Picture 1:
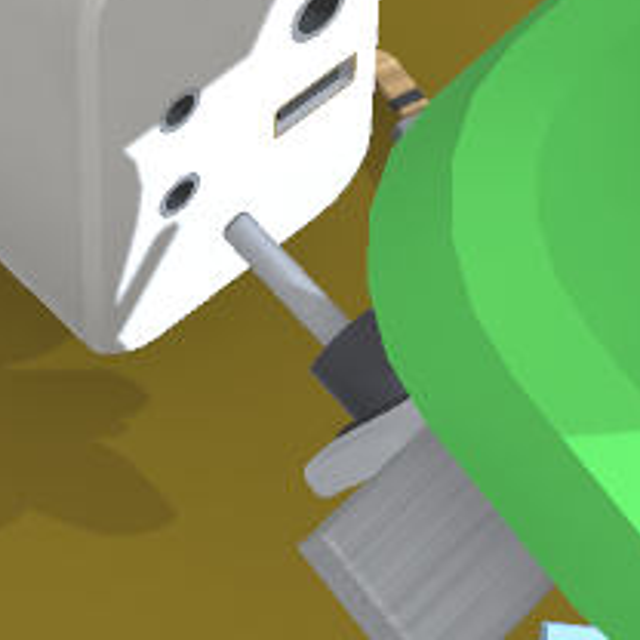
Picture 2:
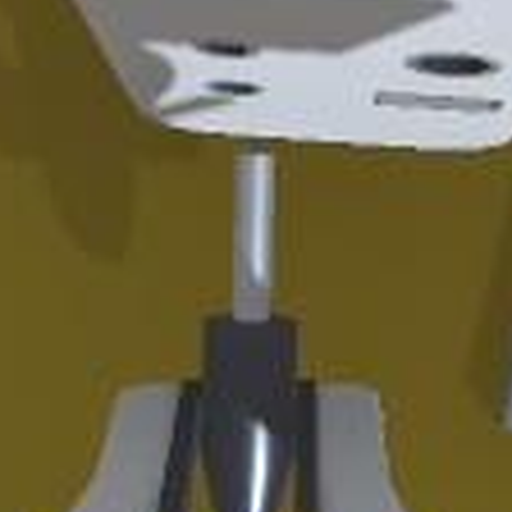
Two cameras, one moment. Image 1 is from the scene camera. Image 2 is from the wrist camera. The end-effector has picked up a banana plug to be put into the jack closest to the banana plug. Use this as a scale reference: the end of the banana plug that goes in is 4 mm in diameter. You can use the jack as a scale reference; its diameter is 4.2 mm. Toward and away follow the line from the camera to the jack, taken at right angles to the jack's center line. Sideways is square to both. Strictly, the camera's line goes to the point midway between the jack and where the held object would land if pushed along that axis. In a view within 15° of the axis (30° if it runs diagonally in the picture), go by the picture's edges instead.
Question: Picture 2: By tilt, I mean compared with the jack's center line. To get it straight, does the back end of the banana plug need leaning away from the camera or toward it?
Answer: Toward the camera
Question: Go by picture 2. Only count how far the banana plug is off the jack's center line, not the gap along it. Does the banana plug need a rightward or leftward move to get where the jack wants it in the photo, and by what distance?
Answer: Leftward, 2.7 mm
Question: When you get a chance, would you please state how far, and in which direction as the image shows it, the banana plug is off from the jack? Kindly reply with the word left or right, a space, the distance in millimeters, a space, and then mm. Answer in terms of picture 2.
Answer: right 2.7 mm
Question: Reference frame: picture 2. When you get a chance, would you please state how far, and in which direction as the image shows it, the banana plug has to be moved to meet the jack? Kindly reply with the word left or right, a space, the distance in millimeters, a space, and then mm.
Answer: left 2.7 mm
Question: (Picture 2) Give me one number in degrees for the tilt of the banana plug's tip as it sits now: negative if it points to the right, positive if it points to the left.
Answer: +3.3°
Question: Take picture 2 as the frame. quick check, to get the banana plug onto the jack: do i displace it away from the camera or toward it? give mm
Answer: toward the camera, 1.1 mm
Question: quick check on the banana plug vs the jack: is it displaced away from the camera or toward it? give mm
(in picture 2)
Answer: away from the camera, 1.1 mm
